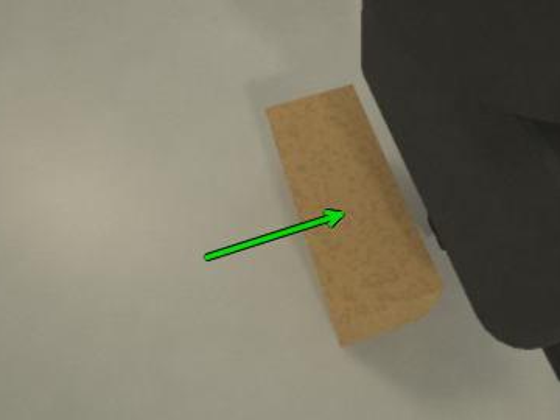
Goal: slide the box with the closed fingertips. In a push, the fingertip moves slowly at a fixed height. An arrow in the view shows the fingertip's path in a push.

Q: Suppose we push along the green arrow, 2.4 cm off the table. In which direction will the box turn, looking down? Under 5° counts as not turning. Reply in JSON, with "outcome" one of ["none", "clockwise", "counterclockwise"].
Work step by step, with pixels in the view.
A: The push goes from (206, 257) to (340, 214).
In the view, it goes mostly right.
The center of mass is at (346, 214).
The push's line passes through the center of mass.
Pushing right, through the center of mass, slides it with almost no turn.
Answer: {"outcome": "none"}
